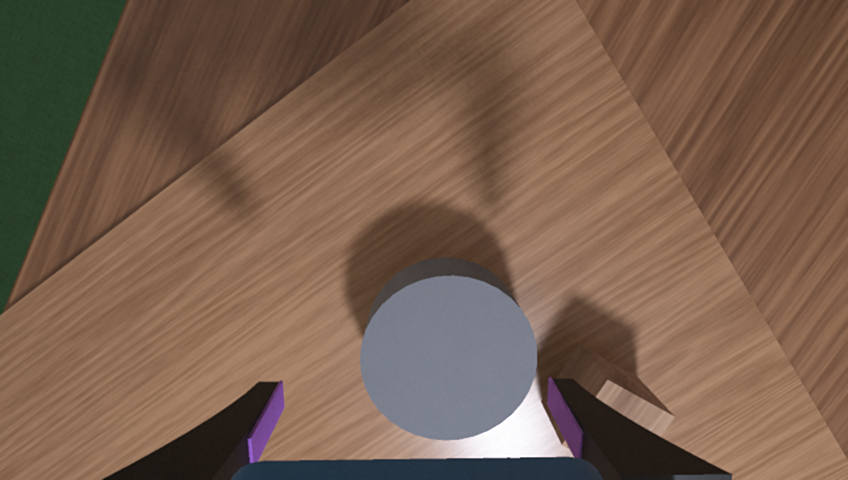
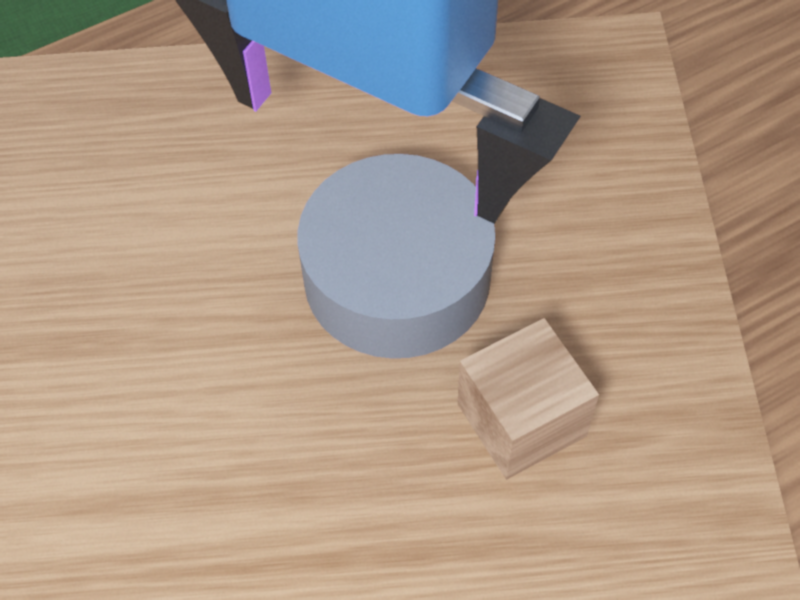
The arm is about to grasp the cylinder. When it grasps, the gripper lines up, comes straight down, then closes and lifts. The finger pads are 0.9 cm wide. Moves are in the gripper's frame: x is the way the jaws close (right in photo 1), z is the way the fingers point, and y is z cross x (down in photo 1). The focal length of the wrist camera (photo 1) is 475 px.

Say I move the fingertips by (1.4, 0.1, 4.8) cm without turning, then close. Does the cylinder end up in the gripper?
Yes
